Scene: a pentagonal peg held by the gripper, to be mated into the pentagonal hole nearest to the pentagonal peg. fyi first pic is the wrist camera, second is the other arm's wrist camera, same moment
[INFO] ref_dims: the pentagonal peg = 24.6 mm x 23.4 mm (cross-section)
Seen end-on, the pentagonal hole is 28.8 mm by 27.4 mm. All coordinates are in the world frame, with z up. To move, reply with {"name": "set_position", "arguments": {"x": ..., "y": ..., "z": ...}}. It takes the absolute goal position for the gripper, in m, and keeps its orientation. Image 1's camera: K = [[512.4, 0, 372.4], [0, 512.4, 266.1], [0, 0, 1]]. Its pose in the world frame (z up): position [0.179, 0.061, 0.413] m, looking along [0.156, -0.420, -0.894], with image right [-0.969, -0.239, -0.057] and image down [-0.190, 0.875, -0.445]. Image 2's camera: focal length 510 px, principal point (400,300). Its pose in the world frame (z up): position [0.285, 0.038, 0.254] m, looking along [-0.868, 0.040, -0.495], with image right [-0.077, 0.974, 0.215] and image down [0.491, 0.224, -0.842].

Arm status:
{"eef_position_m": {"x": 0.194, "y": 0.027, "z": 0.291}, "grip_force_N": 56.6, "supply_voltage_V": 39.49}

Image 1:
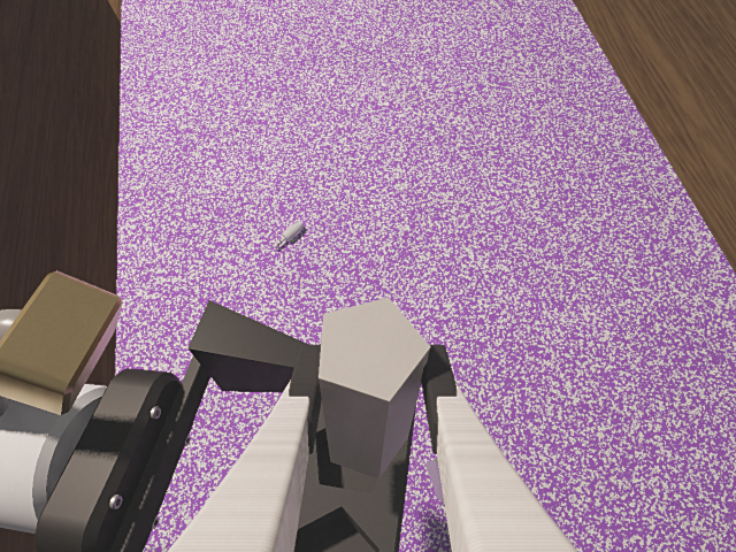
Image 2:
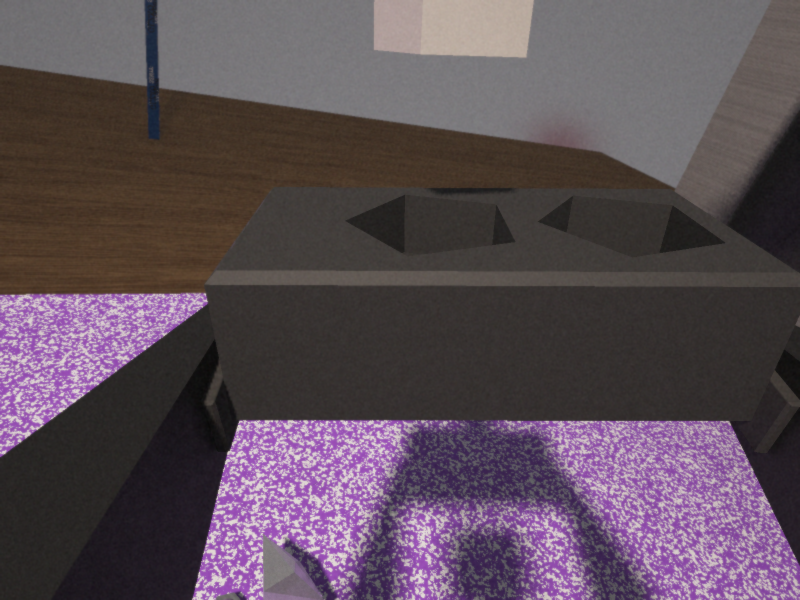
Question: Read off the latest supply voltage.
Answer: 39.49 V
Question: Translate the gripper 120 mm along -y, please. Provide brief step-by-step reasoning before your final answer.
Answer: Now at {"x": 0.194, "y": 0.027, "z": 0.291}
Move by {"x": 0.000, "y": -0.120, "z": 0.000}
x: 0.194 + 0.000 = 0.194
y: 0.027 - 0.120 = -0.093
z: 0.291 + 0.000 = 0.291
Final answer: {"name": "set_position", "arguments": {"x": 0.194, "y": -0.093, "z": 0.291}}
